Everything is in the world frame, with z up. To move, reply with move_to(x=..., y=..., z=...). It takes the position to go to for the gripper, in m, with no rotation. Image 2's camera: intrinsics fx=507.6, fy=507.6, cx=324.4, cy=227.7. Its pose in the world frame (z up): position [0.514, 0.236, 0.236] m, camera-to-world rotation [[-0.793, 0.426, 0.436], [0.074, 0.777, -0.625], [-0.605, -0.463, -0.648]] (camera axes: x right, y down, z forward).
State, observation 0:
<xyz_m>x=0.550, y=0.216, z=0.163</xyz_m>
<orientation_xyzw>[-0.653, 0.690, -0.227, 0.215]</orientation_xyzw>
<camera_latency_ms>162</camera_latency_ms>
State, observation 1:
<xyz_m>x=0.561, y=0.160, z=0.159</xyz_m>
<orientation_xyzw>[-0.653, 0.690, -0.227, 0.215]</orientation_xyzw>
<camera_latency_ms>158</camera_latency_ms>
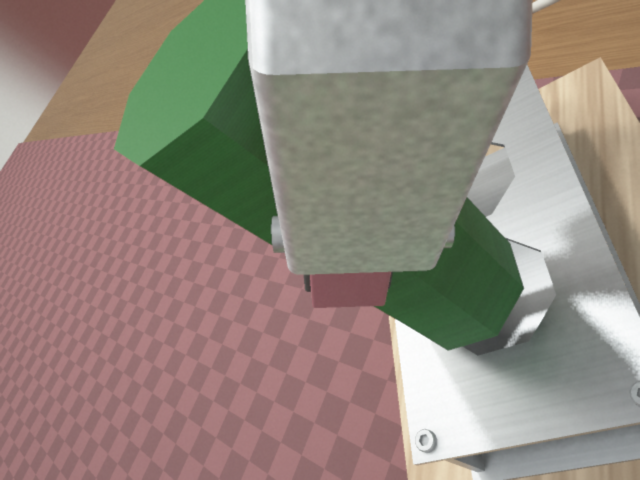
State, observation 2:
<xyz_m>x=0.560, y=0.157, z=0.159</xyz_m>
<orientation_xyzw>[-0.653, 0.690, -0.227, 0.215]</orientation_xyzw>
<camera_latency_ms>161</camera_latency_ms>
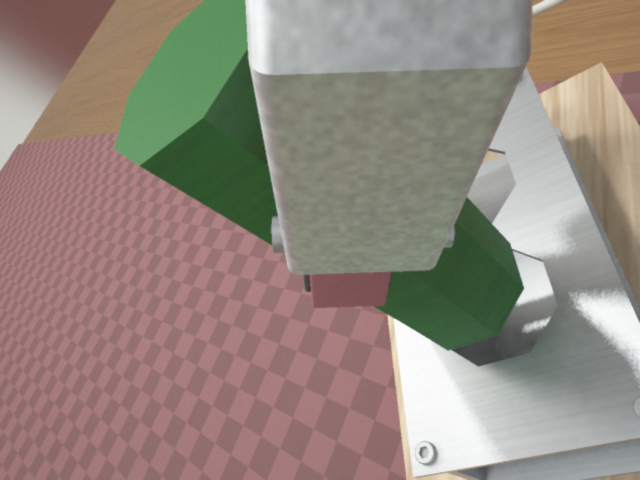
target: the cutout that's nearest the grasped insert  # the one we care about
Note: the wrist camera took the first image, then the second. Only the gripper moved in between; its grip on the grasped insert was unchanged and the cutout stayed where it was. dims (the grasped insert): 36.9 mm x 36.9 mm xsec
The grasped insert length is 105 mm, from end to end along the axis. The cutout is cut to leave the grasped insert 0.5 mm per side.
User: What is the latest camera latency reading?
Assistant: 161 ms

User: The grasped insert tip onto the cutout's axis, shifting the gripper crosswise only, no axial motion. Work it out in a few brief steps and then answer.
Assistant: Now at x=0.560, y=0.157, z=0.159
Move by x=-0.004, y=0.003, z=0.000
x: 0.560 - 0.004 = 0.556
y: 0.157 + 0.003 = 0.160
z: 0.159 + 0.000 = 0.159
Answer: move_to(x=0.556, y=0.160, z=0.159)
